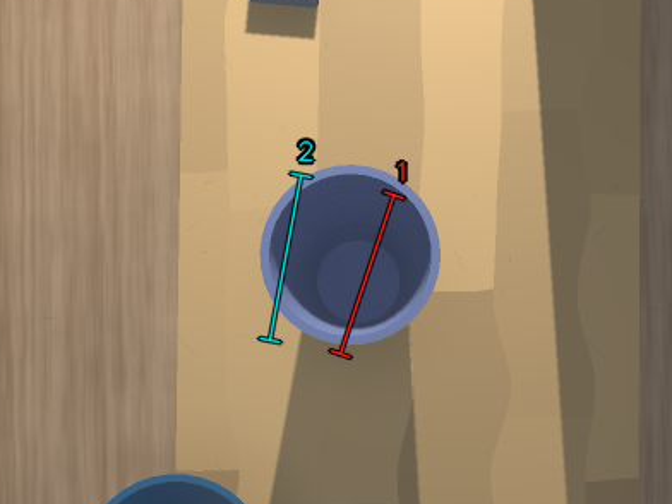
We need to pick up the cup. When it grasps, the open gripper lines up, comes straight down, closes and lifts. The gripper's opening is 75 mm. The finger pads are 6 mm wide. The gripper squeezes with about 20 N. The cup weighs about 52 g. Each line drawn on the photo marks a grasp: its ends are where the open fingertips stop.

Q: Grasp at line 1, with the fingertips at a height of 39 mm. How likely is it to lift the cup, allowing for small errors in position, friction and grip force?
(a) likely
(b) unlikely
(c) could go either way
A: a
